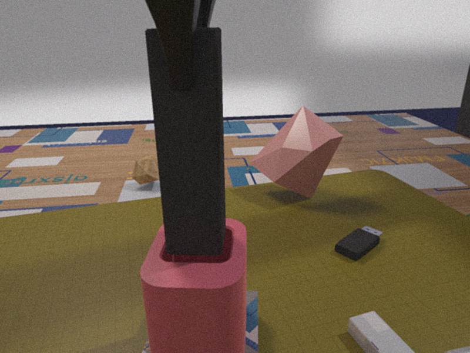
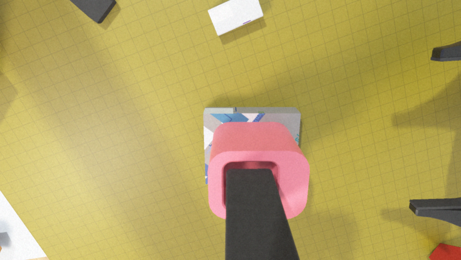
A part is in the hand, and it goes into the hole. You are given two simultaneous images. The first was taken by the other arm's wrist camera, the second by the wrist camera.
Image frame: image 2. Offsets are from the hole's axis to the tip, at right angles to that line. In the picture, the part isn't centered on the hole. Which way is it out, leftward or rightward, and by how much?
Leftward, 1.0 mm
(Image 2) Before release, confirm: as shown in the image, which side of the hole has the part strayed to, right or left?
Left
